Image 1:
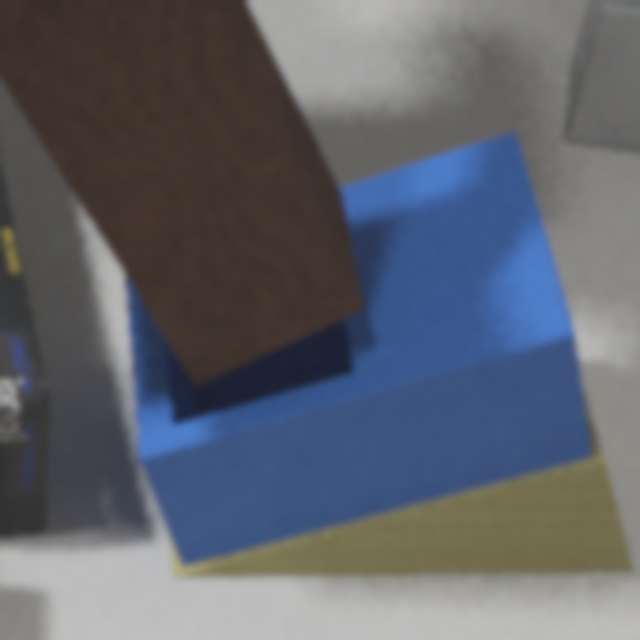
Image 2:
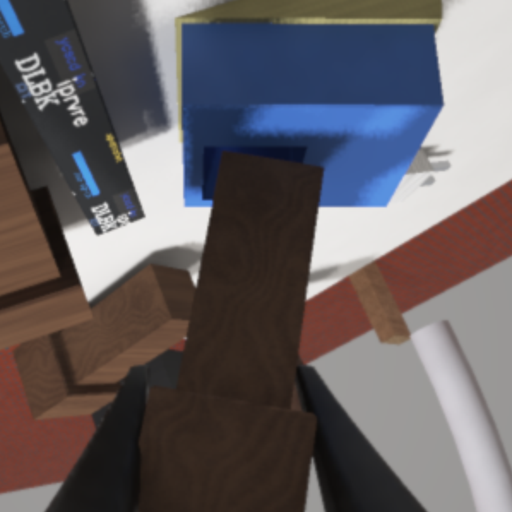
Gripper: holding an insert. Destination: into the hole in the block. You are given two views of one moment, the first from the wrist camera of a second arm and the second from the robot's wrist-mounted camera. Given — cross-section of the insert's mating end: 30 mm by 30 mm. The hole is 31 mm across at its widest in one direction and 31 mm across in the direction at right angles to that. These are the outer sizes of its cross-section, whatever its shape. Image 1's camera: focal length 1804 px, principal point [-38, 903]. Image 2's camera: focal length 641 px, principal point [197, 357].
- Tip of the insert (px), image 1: [269, 289]
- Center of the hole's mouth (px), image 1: [253, 339]
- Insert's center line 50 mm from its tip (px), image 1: [135, 50]
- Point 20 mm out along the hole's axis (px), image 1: [224, 245]
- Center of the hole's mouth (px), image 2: [251, 175]
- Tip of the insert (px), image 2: [267, 186]
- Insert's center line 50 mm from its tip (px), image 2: [242, 335]
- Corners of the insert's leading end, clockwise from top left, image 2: [222, 150], [324, 167], [306, 218], [217, 203]
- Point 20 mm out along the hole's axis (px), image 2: [252, 231]
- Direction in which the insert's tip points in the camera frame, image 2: [0.18, -0.94, 0.28]
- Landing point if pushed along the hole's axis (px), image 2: [266, 169]
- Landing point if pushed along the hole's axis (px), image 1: [278, 317]

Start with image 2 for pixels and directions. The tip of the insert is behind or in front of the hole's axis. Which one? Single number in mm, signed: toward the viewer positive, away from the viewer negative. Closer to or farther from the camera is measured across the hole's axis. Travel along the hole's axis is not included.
2.9

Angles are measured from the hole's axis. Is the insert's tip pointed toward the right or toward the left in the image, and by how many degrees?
Toward the right, 10°

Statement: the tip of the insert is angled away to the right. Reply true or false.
true

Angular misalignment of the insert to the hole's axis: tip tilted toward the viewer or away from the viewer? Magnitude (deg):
Away, 1°

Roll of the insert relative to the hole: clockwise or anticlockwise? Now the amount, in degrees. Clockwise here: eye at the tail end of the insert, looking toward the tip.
0°
